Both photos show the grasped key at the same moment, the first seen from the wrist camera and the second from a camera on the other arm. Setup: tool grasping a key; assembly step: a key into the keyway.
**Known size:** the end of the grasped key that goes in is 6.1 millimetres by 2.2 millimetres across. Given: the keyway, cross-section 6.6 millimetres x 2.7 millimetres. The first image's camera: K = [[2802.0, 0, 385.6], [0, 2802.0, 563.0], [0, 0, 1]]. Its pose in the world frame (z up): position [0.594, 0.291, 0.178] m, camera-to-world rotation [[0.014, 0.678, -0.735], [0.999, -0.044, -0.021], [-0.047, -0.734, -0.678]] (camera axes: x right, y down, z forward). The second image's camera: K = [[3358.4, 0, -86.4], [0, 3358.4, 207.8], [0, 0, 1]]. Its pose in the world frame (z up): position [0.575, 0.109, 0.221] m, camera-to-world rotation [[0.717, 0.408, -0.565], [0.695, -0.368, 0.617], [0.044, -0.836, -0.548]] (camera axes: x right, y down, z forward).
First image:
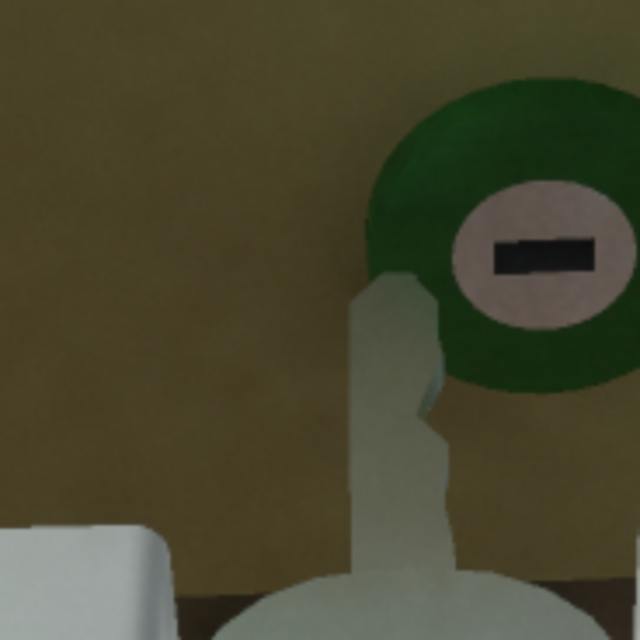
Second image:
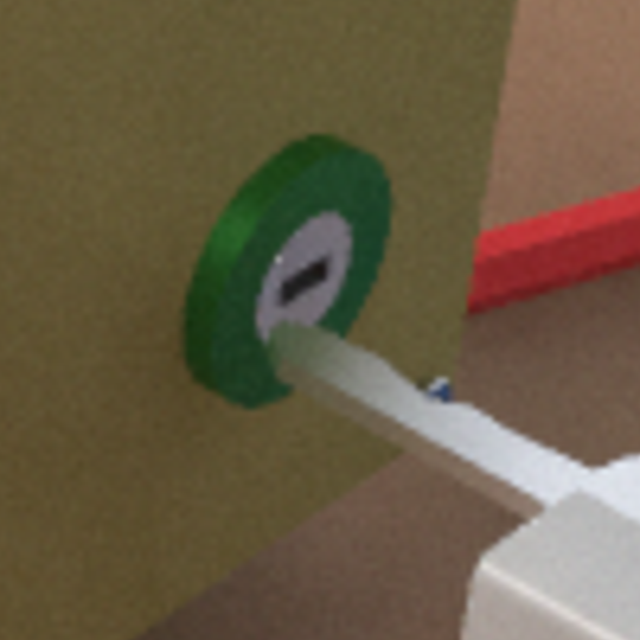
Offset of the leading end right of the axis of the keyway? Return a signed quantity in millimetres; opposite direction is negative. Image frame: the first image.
-10

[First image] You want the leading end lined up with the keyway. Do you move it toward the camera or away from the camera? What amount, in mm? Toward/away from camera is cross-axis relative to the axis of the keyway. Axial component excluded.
2 mm away

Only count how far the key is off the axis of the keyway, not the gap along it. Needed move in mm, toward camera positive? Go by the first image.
-2 mm

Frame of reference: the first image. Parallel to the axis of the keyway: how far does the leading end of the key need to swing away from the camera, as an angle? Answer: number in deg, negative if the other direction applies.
0

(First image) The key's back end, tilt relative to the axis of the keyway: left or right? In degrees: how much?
0°

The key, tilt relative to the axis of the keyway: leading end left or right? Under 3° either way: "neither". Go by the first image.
neither
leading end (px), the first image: (396, 287)
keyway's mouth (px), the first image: (544, 256)
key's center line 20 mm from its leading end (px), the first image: (402, 492)
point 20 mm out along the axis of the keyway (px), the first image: (562, 453)
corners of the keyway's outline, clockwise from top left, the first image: (493, 241), (594, 236), (594, 270), (494, 275)
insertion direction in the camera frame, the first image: [-0.01, -0.68, 0.74]
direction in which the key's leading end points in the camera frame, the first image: [-0.01, -0.68, 0.74]
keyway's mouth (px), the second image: (304, 280)
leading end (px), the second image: (274, 336)
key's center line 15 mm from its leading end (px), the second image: (426, 420)
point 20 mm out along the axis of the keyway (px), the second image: (503, 387)
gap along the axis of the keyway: 5 mm
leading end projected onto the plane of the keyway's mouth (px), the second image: (230, 311)
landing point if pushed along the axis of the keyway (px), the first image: (395, 244)
